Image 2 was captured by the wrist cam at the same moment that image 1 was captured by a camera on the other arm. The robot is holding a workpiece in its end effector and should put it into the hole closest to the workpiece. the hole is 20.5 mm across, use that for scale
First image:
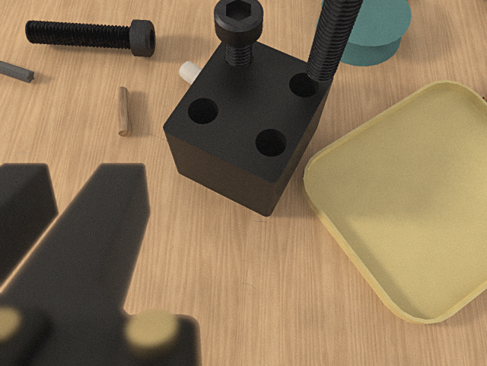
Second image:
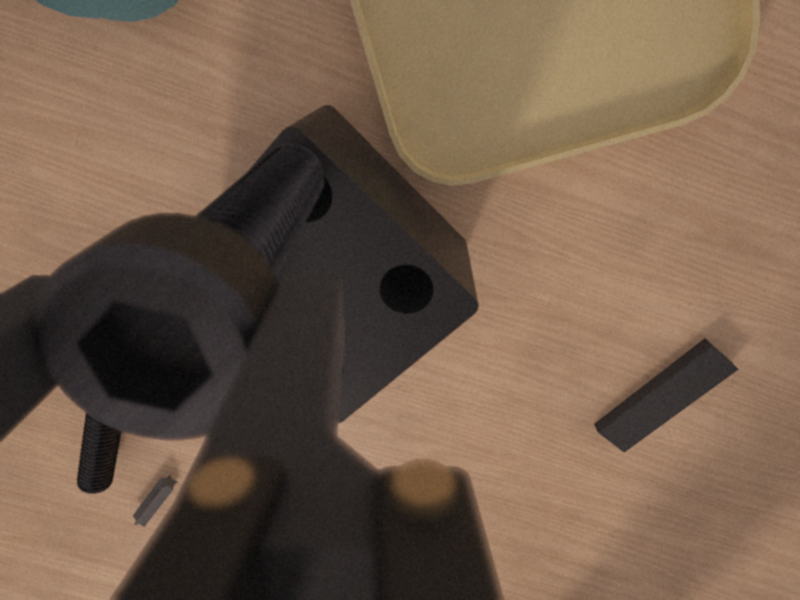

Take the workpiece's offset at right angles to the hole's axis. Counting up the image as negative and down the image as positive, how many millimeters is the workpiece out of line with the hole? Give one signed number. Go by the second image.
-9.6 mm

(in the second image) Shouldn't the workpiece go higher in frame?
No

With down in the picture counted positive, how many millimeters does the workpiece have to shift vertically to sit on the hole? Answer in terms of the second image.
9.6 mm

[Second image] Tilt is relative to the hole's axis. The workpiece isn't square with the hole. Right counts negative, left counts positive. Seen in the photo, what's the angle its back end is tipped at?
-3°

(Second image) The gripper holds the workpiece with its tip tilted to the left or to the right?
The tip is tilted to the left.

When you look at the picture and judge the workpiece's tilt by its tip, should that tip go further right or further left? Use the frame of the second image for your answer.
The tip should go further right.
